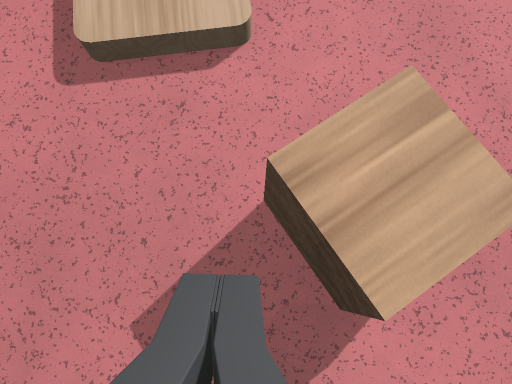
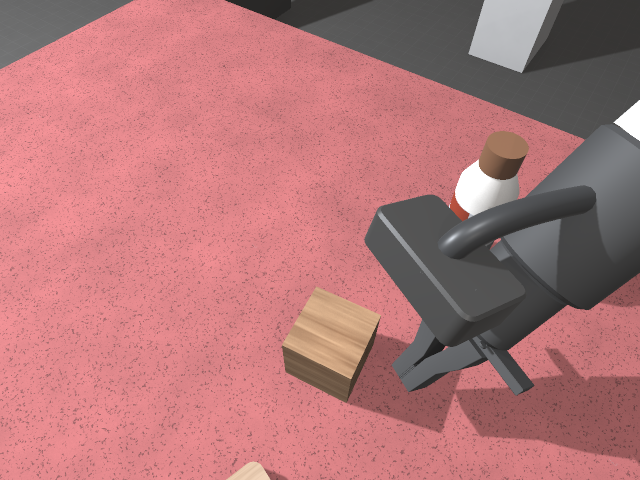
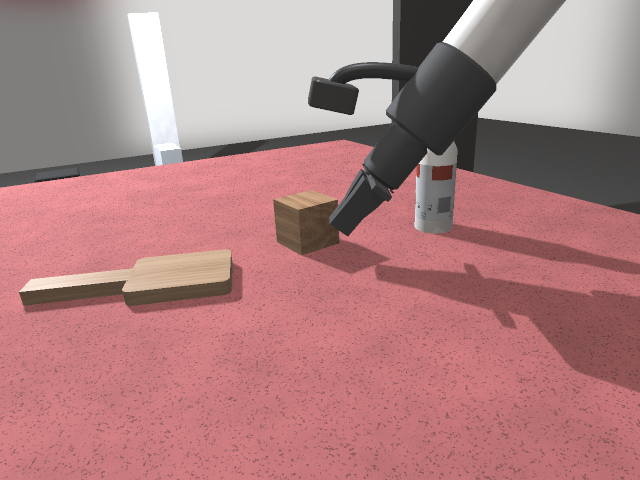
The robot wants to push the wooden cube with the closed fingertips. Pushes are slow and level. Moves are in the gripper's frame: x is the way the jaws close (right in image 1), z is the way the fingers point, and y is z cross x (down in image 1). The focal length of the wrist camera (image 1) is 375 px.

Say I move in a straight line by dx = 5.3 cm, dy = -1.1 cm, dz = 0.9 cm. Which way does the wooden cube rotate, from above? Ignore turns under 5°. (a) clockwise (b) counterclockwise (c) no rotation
b
